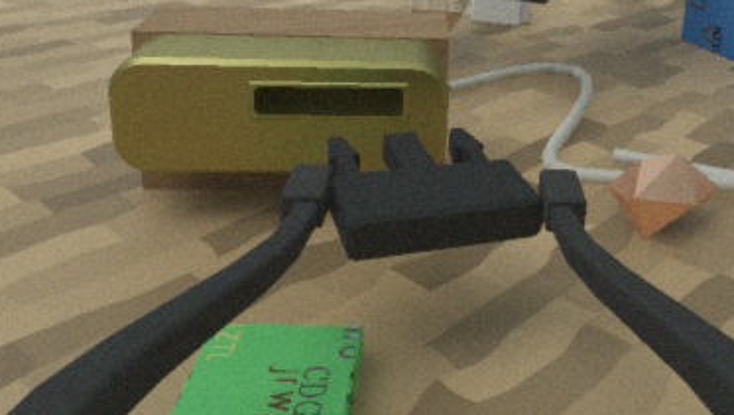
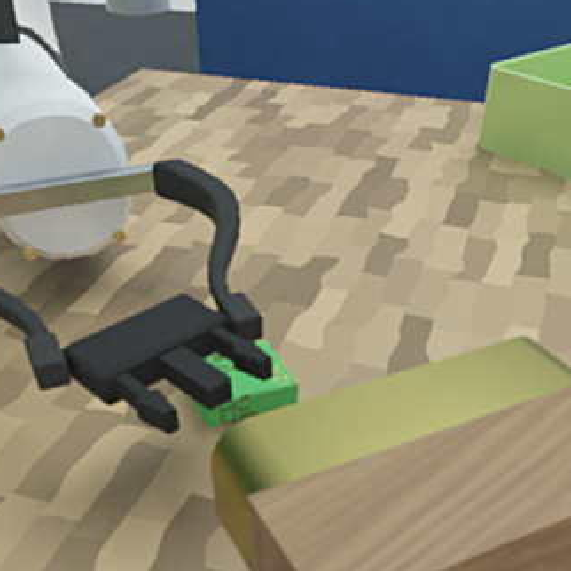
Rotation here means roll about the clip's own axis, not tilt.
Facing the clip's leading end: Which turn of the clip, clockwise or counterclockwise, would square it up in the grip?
Clockwise
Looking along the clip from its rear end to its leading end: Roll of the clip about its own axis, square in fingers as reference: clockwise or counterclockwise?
Clockwise
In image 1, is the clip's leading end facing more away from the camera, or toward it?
Away
